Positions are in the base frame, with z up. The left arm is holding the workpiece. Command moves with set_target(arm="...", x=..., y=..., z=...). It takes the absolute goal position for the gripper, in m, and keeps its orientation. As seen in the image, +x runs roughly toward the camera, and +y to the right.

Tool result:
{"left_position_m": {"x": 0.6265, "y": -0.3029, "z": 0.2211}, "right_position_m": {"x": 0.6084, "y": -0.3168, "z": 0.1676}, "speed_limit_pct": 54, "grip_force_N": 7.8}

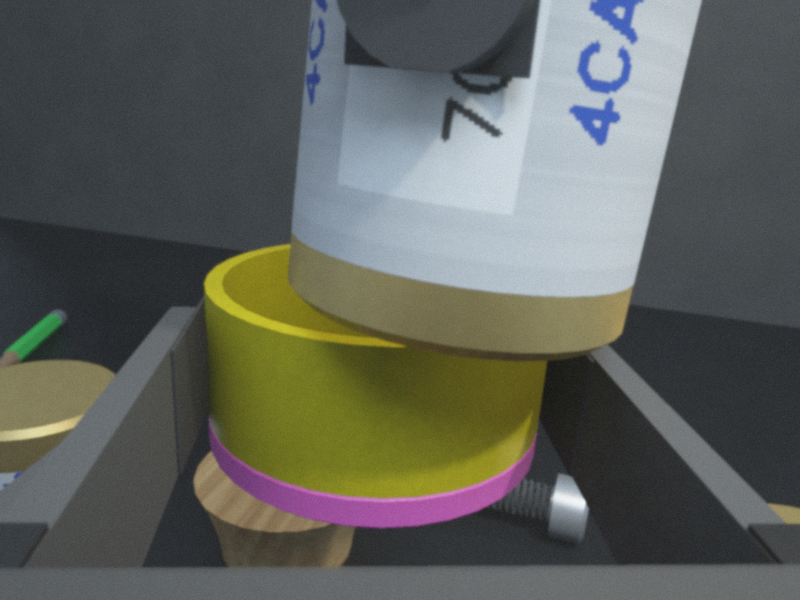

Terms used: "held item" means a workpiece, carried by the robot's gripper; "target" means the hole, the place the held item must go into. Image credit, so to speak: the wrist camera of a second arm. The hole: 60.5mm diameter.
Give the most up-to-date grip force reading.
7.8 N
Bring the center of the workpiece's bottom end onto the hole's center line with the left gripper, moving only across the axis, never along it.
set_target(arm="left", x=0.6076, y=-0.3136, z=0.2210)
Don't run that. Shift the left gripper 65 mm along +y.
set_target(arm="left", x=0.6265, y=-0.2379, z=0.2211)
